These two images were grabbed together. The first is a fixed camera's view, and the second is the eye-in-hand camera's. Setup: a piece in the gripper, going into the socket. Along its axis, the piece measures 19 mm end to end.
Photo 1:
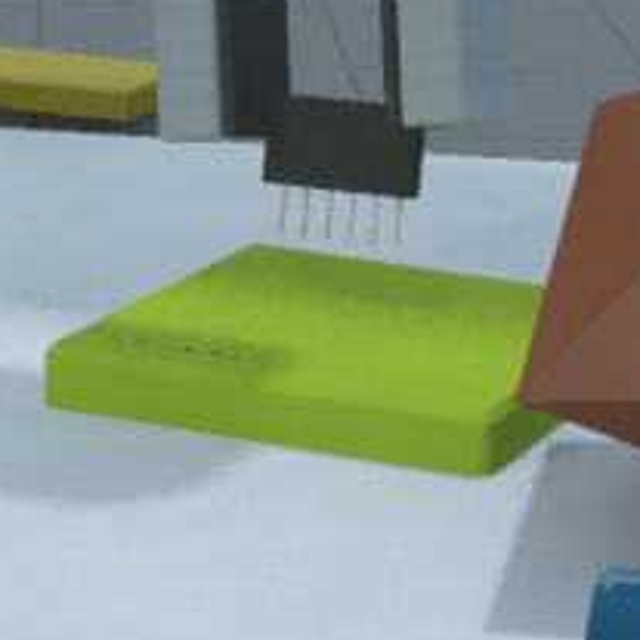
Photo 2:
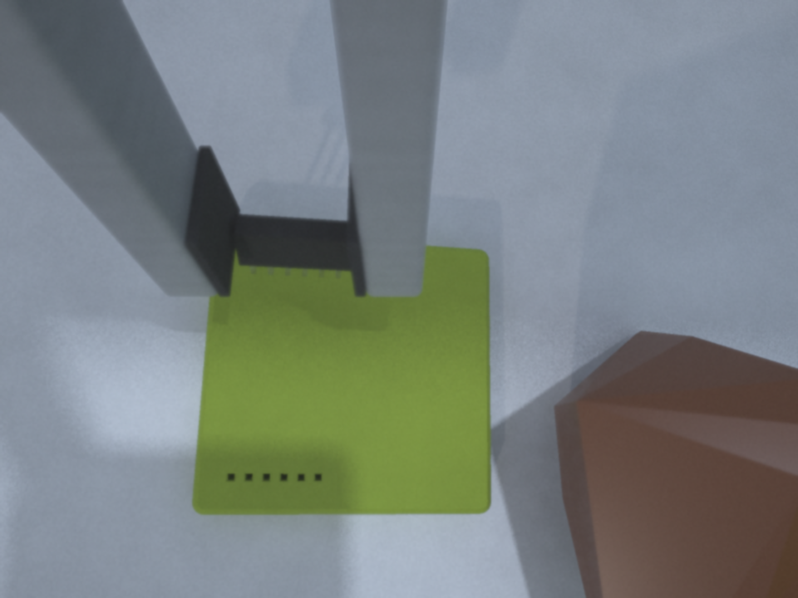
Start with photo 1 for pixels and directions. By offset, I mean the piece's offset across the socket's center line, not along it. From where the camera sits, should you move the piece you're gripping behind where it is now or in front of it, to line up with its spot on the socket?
In front
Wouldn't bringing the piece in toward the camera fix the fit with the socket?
Yes
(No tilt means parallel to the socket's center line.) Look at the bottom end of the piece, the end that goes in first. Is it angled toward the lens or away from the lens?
toward
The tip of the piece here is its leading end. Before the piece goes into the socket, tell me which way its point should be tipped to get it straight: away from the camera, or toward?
Away
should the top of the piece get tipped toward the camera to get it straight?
yes
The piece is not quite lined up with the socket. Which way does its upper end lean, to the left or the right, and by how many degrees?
To the right, 4°
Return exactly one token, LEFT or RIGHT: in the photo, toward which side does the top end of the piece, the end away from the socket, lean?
RIGHT
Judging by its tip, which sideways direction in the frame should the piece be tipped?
Right
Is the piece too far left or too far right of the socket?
right
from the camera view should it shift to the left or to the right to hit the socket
to the left
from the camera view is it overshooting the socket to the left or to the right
to the right
